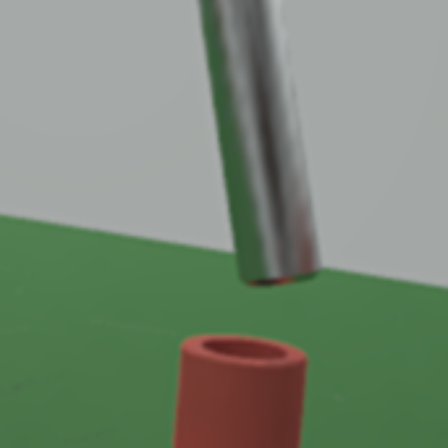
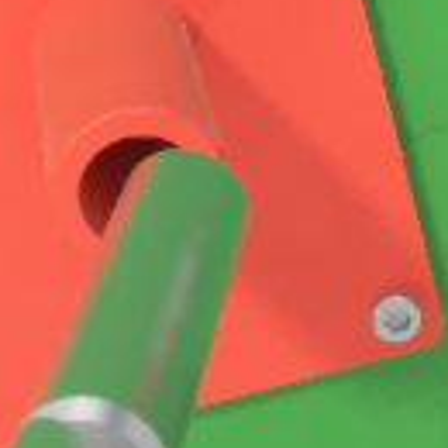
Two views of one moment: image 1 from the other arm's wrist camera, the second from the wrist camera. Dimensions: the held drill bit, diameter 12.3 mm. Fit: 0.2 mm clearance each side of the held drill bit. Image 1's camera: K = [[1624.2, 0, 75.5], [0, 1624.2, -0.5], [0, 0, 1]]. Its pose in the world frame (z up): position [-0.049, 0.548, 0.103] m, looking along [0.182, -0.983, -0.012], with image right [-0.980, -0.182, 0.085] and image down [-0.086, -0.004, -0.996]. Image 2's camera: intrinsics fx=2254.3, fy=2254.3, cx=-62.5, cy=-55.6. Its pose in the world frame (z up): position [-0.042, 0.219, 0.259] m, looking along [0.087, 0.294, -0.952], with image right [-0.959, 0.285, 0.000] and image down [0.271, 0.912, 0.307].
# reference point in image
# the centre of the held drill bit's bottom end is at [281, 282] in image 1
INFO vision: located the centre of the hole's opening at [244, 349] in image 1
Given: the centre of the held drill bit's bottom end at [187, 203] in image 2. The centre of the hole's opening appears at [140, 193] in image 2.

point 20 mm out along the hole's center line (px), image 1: [256, 211]
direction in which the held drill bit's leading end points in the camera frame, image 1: [0.14, 0.99, -0.10]
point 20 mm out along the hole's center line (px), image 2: [159, 284]
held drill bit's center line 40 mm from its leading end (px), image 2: [112, 408]
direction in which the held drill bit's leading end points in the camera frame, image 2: [0.25, -0.30, 0.92]
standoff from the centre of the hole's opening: 9.8 mm
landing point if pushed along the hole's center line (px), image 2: [177, 162]
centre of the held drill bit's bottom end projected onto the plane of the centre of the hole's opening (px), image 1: [275, 349]
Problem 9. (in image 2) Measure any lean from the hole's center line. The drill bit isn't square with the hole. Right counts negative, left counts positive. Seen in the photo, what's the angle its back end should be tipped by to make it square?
-14.0°
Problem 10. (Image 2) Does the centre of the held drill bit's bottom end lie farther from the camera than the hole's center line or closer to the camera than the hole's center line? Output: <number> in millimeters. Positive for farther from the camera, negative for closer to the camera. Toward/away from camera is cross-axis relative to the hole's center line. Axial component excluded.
-2.5
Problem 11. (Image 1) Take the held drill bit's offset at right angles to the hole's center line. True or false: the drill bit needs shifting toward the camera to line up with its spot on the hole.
True
